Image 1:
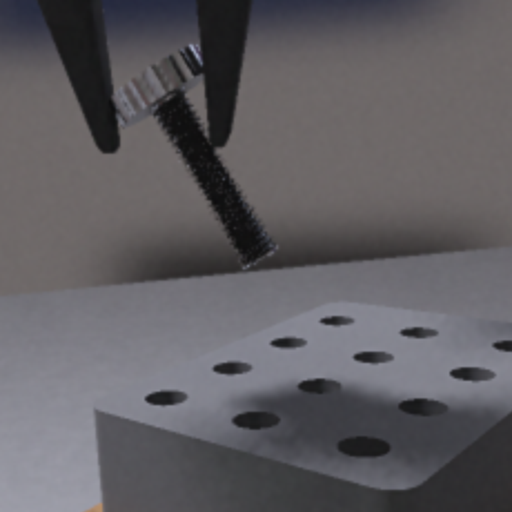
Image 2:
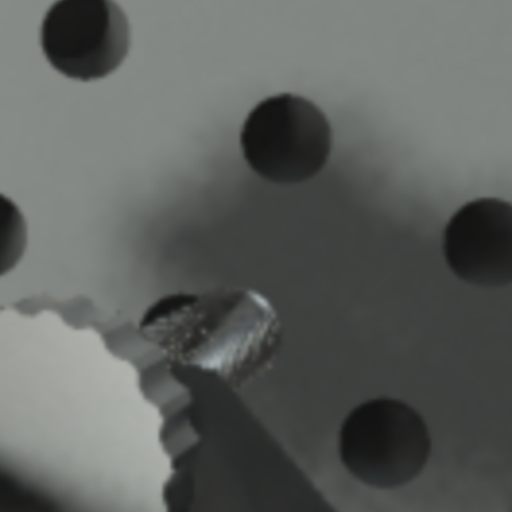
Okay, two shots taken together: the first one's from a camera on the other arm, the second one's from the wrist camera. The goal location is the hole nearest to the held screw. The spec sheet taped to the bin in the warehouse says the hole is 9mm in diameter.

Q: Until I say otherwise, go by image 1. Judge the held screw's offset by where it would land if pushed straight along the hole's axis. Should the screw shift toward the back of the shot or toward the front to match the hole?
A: Toward the front
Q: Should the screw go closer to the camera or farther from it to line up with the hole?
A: Closer
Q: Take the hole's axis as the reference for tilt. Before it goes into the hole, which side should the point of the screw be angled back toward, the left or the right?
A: It should be angled back toward the left.
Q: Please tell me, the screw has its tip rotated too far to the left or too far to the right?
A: Too far to the right.
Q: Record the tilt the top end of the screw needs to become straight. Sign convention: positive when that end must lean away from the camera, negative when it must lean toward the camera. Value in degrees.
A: -4.6°
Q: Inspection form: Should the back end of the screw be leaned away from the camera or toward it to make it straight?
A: The back end should be leaned 4.6° toward the camera.
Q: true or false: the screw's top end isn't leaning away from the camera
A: false
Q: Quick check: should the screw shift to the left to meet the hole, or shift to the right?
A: It should shift to the left.
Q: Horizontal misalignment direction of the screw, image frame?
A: right
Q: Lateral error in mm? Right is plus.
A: 1.9 mm
